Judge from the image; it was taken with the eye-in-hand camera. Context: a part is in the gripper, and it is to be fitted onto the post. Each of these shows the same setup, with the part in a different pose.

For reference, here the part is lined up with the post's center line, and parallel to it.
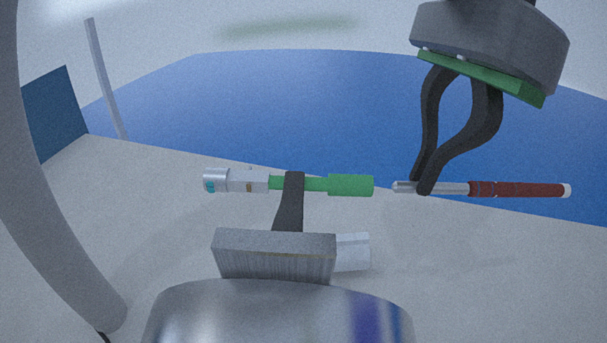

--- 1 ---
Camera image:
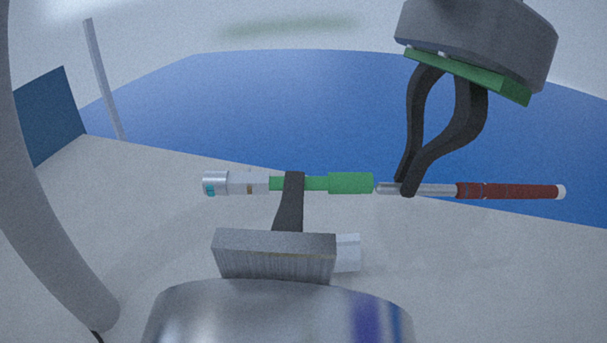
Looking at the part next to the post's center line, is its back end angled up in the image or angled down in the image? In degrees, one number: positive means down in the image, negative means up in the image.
2
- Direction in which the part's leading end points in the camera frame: [1.00, 0.00, 0.03]

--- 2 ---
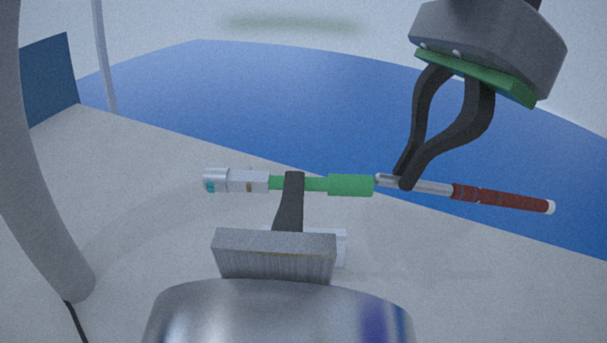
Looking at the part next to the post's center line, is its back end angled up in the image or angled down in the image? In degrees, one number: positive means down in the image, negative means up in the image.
7
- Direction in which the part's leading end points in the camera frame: [1.00, 0.04, -0.01]

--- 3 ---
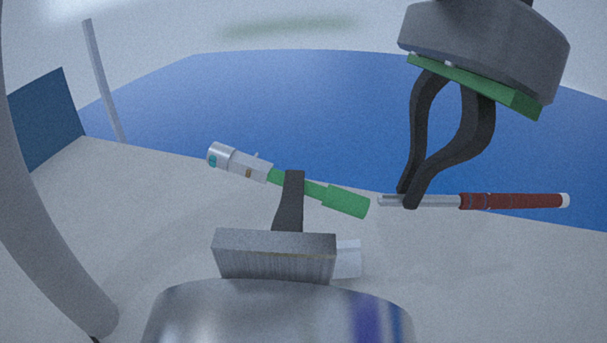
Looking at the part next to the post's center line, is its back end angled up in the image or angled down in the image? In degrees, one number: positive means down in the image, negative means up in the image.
-18
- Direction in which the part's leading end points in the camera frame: [0.94, 0.34, -0.07]
